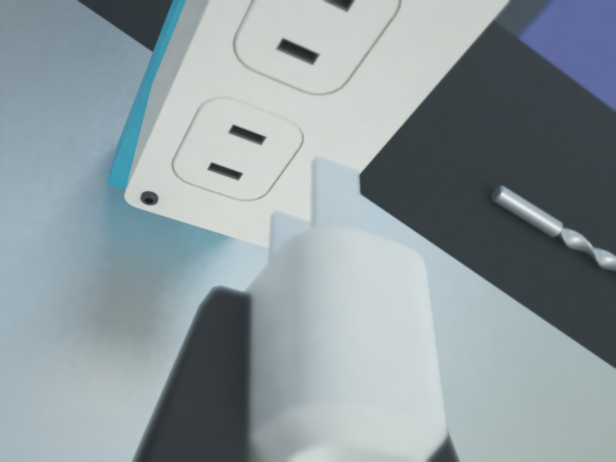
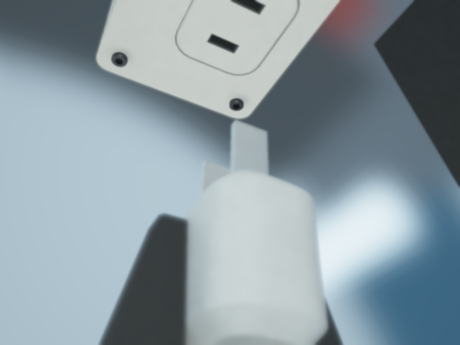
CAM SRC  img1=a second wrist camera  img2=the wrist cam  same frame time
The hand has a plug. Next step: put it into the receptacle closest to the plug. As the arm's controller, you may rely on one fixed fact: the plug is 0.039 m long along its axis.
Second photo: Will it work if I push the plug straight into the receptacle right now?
Yes. It's lined up and straight, so push it straight in.
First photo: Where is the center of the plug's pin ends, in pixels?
(312, 192)
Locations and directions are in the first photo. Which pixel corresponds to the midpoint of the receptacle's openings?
(314, 25)
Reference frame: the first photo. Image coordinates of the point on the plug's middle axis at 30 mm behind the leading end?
(311, 399)
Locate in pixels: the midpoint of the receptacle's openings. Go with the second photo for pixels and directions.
(235, 24)
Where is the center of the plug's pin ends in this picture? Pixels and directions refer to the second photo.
(232, 147)
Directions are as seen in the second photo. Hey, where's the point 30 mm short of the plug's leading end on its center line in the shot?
(229, 300)
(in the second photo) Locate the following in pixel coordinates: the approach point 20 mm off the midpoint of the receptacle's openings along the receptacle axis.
(234, 81)
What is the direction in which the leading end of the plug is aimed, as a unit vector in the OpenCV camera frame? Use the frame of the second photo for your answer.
[0.02, -0.79, 0.61]
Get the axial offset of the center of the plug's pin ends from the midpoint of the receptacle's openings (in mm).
38.5 mm
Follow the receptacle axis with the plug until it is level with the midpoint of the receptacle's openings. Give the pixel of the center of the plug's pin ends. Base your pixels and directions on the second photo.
(234, 23)
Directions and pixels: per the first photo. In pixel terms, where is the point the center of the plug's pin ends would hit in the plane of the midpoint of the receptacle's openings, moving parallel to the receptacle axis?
(314, 26)
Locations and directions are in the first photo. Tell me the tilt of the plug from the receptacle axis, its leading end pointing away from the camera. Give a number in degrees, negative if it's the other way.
0
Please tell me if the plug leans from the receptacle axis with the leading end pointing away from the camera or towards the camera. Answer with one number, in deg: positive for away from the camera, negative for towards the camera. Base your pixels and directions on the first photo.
0
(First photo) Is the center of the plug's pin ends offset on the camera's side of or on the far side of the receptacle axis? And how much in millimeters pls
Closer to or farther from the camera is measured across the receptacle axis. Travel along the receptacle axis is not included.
far side, 0.2 mm
